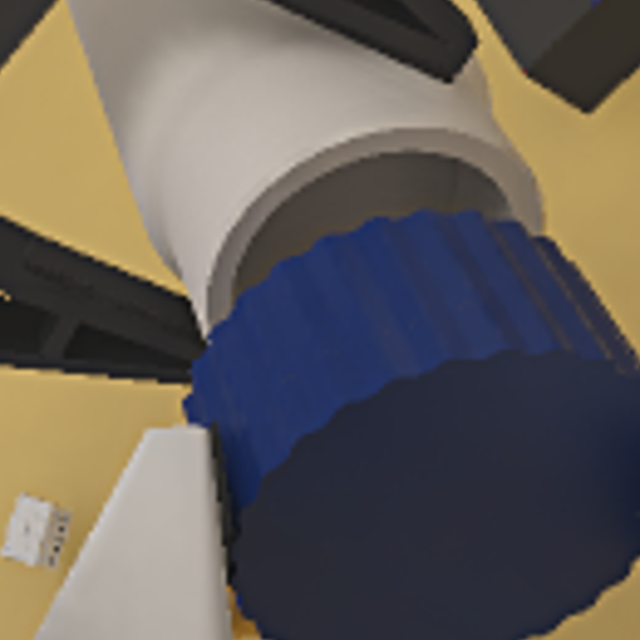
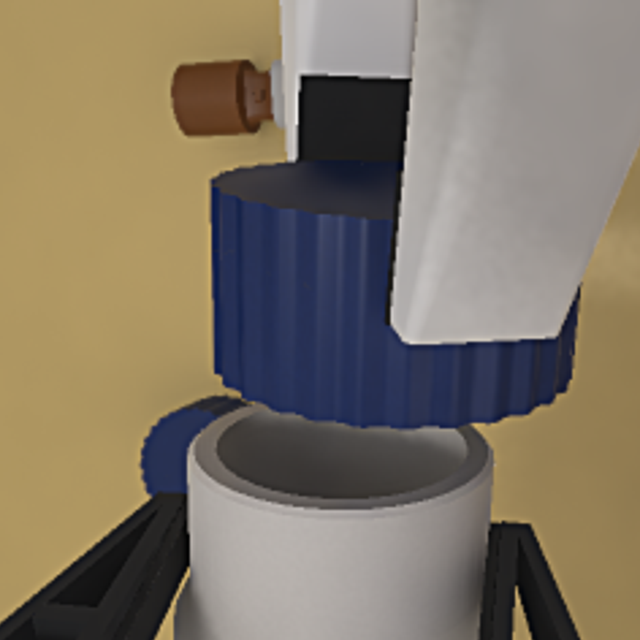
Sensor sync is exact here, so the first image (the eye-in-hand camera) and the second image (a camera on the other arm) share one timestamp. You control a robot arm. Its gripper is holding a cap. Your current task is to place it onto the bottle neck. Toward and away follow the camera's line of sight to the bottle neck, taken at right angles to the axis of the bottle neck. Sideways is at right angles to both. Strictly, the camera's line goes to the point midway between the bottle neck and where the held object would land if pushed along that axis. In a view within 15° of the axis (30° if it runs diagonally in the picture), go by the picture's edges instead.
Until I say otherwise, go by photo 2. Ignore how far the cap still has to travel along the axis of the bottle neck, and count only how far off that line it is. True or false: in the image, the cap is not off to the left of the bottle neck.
True

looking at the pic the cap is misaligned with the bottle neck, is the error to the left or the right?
to the right

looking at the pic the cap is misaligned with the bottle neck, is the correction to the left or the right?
to the left
